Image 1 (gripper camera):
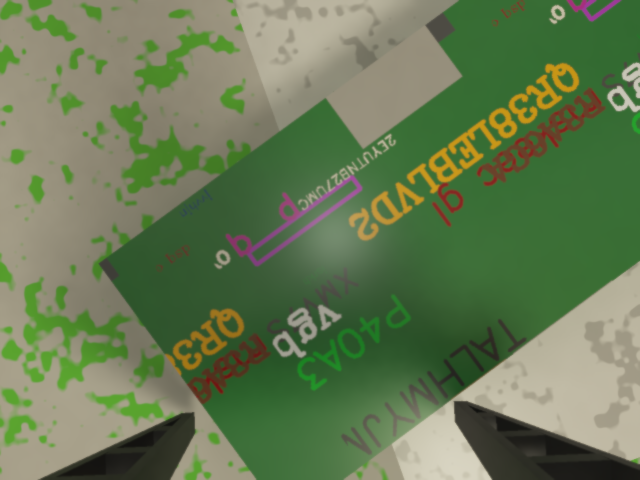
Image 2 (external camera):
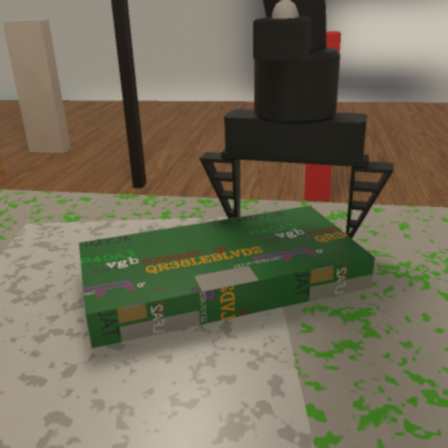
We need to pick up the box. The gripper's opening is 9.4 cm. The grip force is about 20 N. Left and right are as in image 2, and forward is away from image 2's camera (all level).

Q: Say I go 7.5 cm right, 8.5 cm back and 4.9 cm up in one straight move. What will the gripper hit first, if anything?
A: The box
